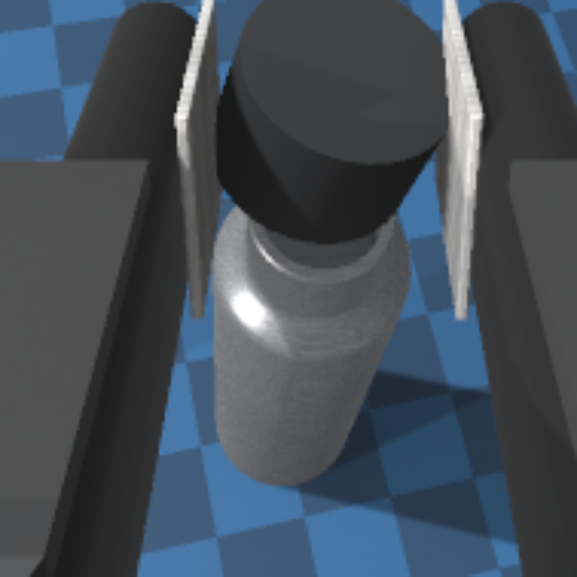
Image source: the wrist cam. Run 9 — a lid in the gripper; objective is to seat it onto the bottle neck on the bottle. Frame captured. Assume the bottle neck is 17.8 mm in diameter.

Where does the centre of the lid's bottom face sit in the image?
(309, 154)

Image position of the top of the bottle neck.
(322, 210)

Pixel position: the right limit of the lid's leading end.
(407, 181)

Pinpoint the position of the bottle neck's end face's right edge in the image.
(397, 223)

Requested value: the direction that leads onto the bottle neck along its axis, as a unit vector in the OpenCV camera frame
[-0.08, 0.48, 0.87]

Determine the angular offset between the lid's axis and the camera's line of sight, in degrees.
37

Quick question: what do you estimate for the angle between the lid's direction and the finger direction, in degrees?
67

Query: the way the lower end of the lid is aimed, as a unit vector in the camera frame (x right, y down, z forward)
[-0.28, 0.58, 0.77]

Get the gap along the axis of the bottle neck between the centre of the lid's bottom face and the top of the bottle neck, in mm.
15.5

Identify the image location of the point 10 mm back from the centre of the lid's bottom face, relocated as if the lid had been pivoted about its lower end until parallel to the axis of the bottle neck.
(316, 108)

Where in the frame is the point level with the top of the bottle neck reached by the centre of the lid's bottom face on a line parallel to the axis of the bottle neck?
(300, 213)

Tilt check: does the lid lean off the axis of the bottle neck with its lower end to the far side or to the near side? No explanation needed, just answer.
Near side

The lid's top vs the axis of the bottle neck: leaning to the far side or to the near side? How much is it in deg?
9 deg to the far side

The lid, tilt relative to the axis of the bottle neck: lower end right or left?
Left

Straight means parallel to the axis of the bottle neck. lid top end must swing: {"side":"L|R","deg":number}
{"side":"L","deg":10}

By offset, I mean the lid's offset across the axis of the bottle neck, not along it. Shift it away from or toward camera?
Away

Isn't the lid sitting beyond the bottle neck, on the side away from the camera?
No

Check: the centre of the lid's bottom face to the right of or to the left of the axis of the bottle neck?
Left

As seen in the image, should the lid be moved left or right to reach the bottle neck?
Right

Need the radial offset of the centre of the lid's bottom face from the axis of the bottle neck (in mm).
2.6
